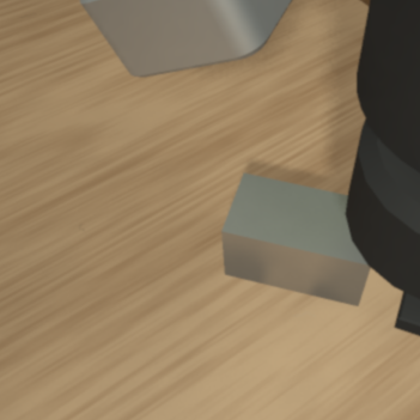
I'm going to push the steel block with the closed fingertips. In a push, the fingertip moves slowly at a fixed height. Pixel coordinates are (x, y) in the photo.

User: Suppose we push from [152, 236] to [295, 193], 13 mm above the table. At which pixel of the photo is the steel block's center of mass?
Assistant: [301, 240]

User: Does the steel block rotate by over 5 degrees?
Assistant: Yes.
